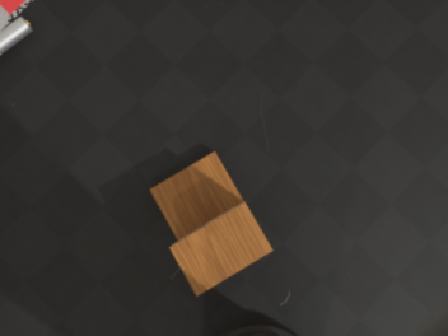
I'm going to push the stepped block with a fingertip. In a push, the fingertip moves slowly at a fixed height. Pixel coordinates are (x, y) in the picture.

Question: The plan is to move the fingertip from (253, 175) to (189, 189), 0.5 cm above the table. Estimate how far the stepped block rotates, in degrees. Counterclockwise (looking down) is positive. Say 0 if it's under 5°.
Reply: 44
